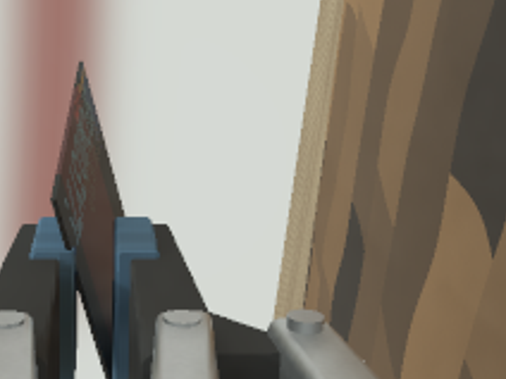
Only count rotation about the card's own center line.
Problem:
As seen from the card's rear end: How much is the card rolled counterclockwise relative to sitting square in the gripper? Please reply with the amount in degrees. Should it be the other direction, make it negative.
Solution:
+15

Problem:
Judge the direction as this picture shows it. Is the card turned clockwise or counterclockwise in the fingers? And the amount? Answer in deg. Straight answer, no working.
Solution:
counterclockwise, 15°

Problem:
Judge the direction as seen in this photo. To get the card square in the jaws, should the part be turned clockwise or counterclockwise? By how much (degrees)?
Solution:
clockwise, 15°

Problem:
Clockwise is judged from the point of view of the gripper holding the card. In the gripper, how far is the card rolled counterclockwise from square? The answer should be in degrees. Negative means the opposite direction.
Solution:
+15
